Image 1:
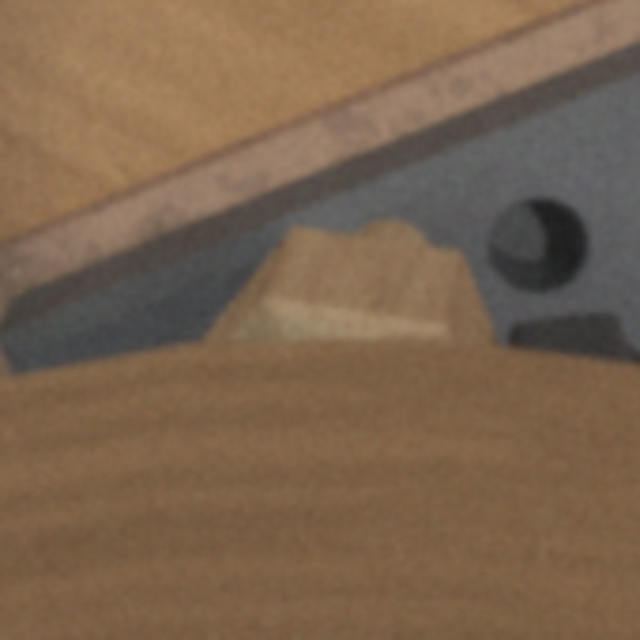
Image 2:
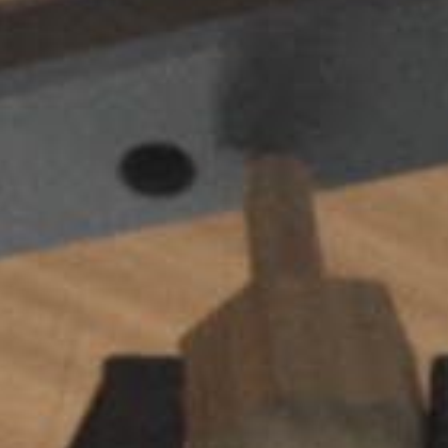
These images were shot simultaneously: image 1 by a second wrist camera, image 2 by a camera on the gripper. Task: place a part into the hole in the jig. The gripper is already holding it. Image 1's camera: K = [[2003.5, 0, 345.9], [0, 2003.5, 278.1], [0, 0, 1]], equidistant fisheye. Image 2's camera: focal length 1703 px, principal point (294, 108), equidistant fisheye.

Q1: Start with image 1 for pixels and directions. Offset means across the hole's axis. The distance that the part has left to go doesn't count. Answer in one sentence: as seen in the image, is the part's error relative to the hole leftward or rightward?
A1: Its error is leftward.
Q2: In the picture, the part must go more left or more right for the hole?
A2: More right
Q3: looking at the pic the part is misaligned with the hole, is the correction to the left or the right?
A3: to the right
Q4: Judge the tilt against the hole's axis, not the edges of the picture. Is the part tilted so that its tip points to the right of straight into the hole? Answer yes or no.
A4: yes
